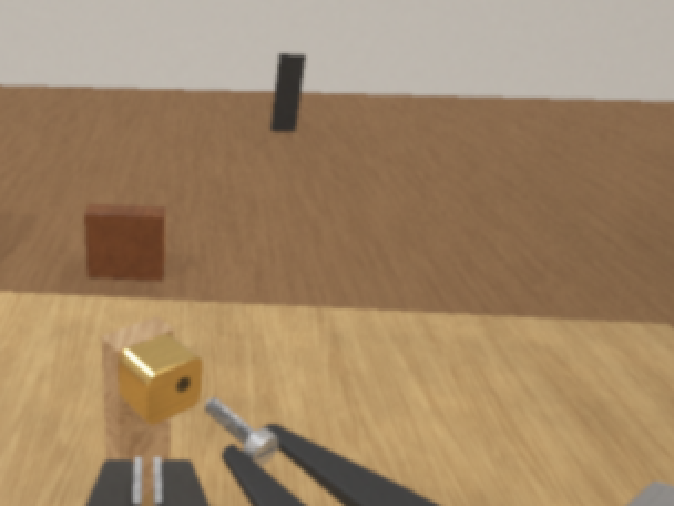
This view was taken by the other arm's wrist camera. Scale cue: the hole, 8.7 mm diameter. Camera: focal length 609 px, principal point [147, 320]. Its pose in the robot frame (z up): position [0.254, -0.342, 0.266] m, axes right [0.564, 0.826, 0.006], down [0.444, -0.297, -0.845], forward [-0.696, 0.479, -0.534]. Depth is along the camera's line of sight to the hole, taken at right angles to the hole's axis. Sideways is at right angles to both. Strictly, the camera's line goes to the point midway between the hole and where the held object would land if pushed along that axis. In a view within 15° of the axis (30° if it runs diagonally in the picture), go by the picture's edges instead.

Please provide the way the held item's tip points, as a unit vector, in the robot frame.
[-1.00, 0.01, 0.00]
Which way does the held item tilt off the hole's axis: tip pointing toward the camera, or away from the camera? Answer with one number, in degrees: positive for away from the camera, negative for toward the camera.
0
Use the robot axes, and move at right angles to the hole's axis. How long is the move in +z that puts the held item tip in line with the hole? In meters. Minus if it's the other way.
0.0014
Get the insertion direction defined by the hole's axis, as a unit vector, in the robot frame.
[-1.00, 0.00, 0.00]
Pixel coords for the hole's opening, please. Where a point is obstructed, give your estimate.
[183, 384]
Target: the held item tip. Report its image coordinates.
[210, 404]
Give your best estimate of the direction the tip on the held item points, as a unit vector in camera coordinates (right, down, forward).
[-0.56, -0.45, 0.70]
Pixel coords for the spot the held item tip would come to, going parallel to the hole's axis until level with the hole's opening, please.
[187, 385]
